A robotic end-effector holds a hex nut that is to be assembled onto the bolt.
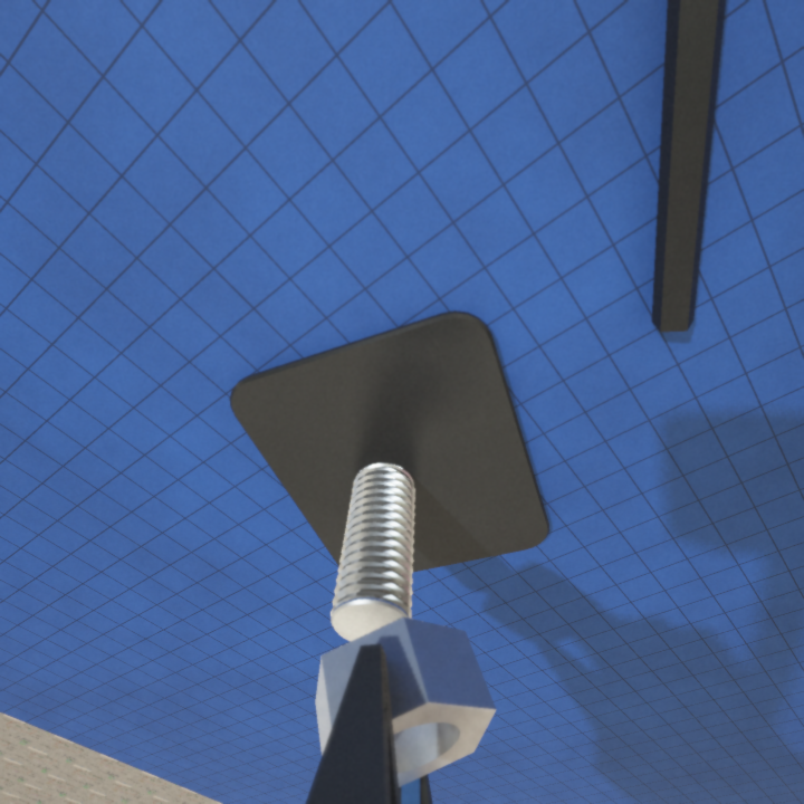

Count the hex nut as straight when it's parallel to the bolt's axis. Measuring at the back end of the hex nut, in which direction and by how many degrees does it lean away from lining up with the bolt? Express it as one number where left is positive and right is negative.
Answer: -17.7°

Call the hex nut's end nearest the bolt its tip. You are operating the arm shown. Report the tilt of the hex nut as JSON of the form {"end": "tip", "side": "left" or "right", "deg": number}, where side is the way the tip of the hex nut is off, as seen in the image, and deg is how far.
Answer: {"end": "tip", "side": "left", "deg": 17.7}

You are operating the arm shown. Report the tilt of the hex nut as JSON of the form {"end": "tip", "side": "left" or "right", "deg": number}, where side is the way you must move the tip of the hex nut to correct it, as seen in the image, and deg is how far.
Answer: {"end": "tip", "side": "right", "deg": 17.7}

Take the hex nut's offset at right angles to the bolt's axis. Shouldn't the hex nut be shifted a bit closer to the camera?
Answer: No

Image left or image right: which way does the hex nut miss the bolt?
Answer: Image right

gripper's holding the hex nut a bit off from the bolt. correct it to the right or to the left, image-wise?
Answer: to the left

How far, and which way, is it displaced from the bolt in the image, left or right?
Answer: 5.3 mm right
